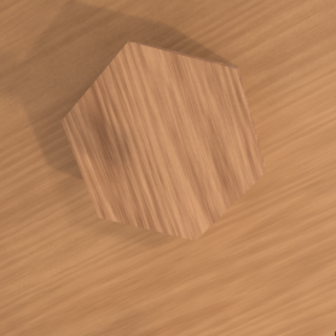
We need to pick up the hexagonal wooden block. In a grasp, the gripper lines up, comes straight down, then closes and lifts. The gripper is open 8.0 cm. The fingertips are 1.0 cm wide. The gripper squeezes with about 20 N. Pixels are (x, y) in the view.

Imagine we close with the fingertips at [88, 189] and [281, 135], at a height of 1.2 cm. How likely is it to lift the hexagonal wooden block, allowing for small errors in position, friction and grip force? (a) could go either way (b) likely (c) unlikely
b
